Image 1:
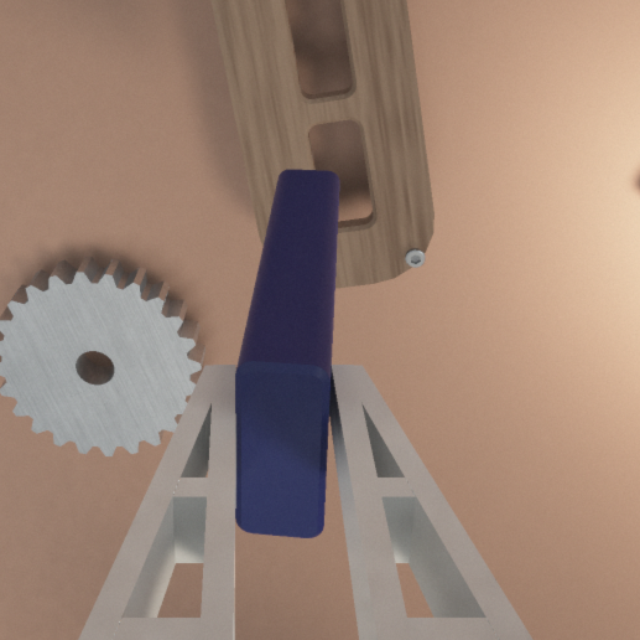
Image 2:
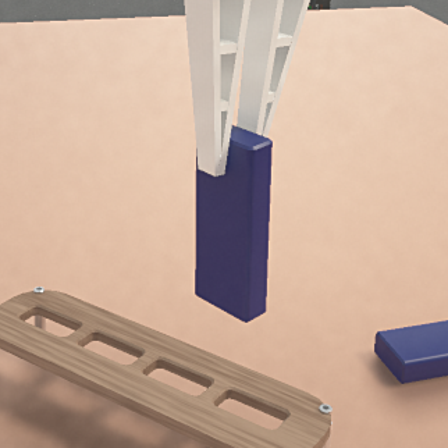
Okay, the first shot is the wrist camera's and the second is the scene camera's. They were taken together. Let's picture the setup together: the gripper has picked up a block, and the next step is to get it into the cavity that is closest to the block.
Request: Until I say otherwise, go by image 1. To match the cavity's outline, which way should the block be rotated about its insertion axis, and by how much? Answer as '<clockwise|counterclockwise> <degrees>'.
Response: counterclockwise 11
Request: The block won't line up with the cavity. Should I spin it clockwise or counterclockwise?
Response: Spin it 11° counterclockwise.
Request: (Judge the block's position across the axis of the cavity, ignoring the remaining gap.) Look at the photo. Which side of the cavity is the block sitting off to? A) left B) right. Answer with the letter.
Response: A
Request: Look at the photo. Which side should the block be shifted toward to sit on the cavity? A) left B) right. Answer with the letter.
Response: B
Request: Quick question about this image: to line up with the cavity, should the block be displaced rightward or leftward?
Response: It should be displaced rightward.
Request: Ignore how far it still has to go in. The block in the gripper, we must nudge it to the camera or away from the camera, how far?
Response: Away from the camera, 5.3 mm.
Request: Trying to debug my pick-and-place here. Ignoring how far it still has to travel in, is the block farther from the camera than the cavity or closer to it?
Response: Closer
